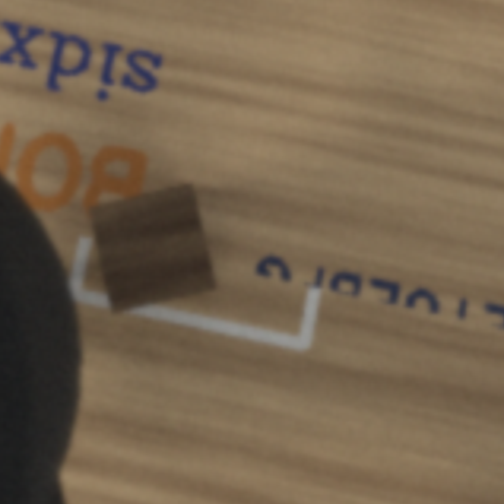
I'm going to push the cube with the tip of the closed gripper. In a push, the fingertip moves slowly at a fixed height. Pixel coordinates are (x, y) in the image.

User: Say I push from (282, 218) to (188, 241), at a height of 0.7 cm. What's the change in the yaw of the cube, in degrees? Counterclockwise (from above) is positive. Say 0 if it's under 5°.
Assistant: 0
